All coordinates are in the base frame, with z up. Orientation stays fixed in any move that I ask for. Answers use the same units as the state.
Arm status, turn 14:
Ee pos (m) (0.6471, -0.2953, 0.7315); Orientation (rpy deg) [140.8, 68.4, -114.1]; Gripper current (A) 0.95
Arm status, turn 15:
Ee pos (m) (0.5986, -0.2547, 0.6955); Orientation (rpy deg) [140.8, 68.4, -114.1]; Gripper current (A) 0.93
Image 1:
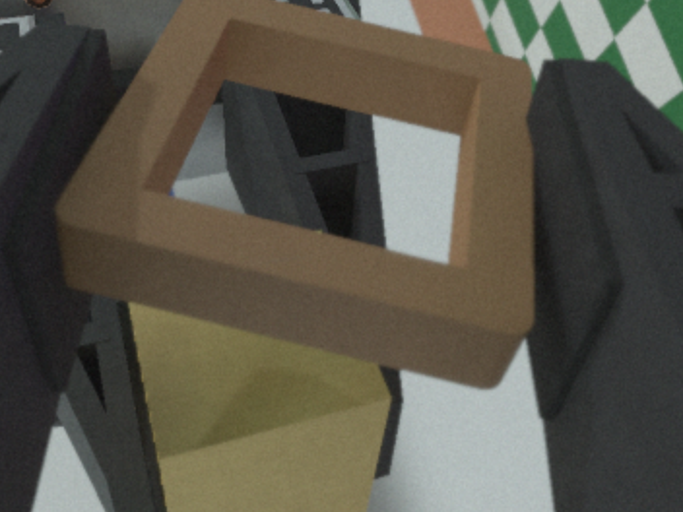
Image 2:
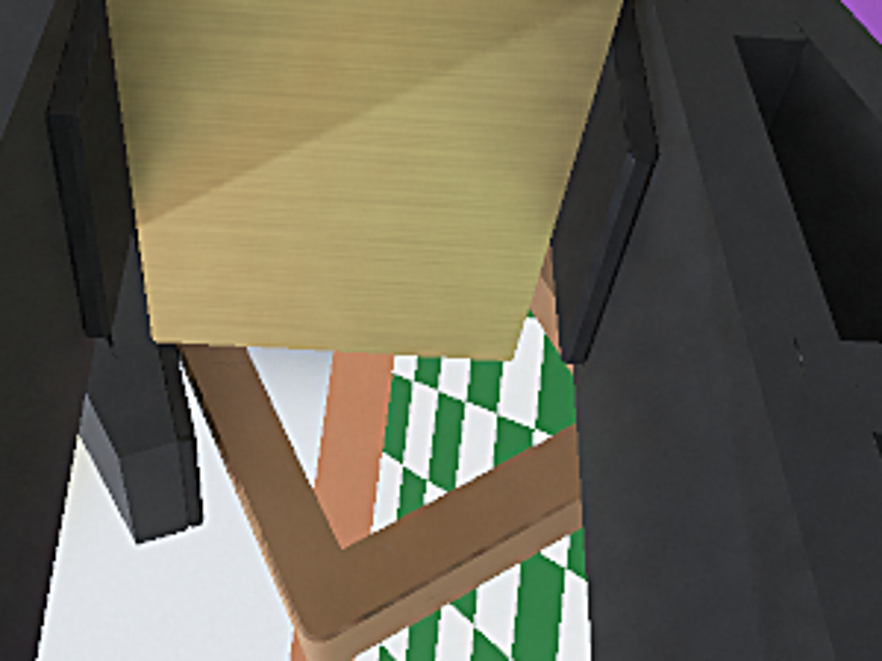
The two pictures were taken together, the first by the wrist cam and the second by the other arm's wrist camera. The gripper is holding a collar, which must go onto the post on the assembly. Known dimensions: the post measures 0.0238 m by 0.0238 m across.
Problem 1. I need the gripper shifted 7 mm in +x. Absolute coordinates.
(0.6056, -0.2547, 0.6955)

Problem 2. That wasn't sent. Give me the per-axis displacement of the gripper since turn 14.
(-0.0485, 0.0406, -0.0360)

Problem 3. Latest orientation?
[140.8, 68.4, -114.1]

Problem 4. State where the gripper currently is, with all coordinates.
(0.5986, -0.2547, 0.6955)
